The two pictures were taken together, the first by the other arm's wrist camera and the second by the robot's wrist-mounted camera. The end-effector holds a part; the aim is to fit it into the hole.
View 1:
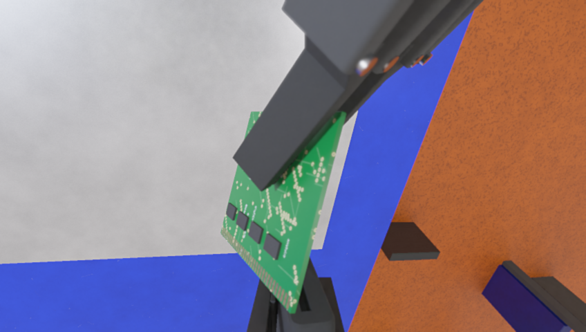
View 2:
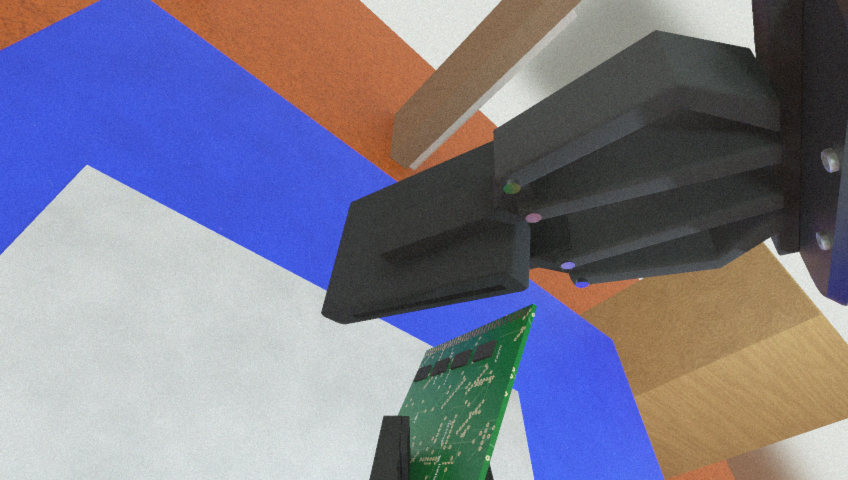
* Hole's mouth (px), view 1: [292, 260]
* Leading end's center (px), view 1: [248, 263]
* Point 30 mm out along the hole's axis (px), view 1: [291, 189]
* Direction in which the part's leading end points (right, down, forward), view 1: [-0.25, 0.97, 0.02]
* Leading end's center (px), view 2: [473, 331]
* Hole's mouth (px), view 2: [419, 303]
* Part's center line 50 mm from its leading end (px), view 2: [417, 474]
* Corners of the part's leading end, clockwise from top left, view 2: [428, 349], [530, 304], [534, 307], [431, 351]
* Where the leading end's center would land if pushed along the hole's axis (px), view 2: [474, 317]
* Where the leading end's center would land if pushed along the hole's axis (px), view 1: [248, 277]
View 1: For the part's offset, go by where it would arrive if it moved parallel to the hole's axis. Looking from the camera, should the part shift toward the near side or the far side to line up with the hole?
Far side
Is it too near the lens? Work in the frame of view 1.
Yes
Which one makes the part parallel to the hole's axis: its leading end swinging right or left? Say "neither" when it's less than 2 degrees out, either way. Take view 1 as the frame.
Right
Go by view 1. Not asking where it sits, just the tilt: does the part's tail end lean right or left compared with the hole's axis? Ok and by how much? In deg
Right, 16 degrees
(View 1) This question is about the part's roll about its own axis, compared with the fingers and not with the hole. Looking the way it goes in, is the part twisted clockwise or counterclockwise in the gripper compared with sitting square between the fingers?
It's twisted clockwise in the gripper.
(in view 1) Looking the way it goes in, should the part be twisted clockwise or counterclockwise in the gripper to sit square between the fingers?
It should be twisted counterclockwise in the gripper.
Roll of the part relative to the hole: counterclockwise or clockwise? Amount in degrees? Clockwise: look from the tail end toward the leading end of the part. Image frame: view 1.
Counterclockwise, 21 degrees
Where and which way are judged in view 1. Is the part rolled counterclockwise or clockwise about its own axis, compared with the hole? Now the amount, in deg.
Counterclockwise, 21 degrees
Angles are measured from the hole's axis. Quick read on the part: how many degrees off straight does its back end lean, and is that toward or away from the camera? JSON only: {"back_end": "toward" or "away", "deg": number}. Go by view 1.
{"back_end": "away", "deg": 7}
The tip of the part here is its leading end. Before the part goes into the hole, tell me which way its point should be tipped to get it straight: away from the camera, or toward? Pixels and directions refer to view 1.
Away
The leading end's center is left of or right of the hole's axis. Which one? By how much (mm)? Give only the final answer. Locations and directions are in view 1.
Left, 17.1 mm
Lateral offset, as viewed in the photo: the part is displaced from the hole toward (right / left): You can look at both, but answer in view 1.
Left
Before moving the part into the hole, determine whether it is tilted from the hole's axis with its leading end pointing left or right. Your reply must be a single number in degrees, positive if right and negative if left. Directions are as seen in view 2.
+15
